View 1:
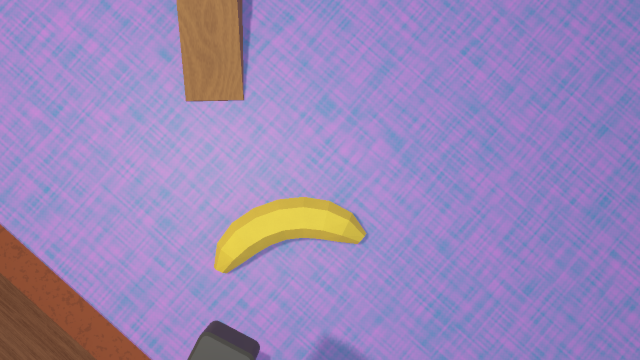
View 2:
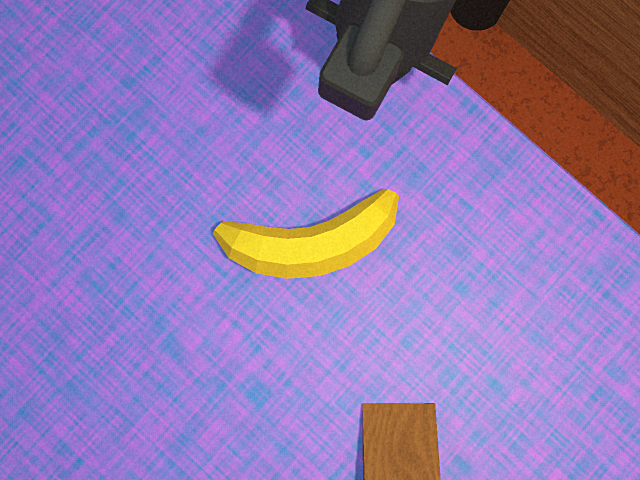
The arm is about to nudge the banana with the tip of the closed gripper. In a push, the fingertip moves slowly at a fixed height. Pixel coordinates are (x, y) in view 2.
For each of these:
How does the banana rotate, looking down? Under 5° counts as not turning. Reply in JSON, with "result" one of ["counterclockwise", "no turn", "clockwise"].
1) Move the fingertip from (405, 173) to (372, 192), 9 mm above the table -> {"result": "no turn"}
